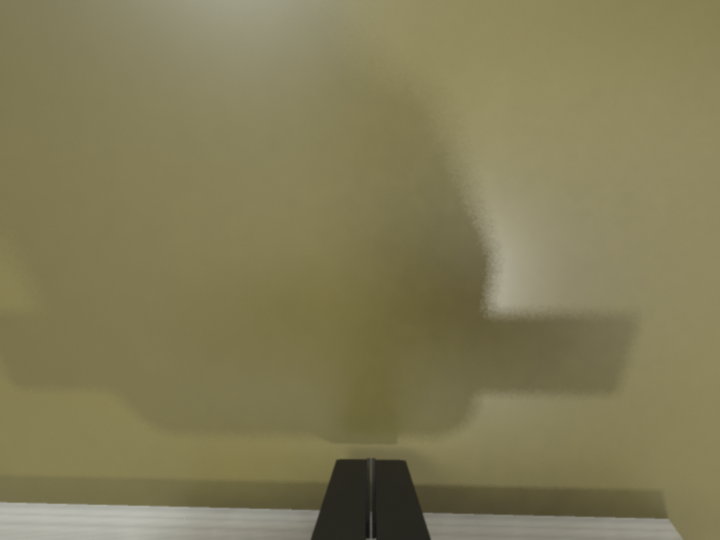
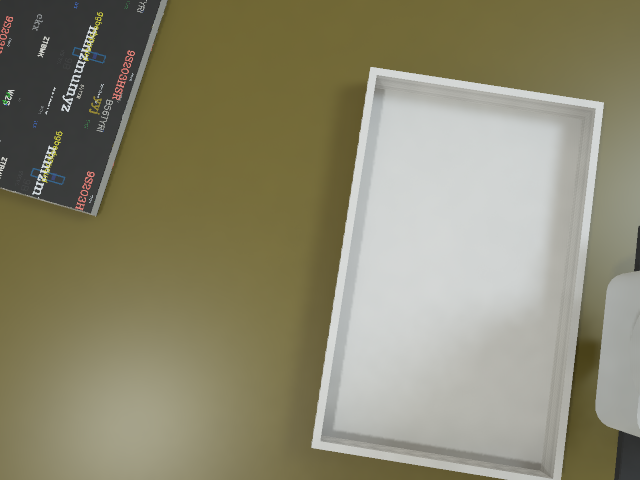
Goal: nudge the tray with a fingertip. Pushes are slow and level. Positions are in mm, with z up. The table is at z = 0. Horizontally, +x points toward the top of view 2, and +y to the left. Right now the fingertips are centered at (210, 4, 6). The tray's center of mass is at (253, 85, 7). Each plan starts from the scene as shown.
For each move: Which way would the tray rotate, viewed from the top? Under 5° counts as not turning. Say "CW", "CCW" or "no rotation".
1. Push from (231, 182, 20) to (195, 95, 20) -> CCW
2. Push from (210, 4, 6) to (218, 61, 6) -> CW
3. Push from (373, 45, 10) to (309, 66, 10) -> no rotation
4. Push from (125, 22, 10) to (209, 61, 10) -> CW
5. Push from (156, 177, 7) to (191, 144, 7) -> CCW
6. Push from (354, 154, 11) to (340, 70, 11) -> CW
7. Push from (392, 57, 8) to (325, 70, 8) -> no rotation
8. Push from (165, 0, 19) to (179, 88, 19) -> CW
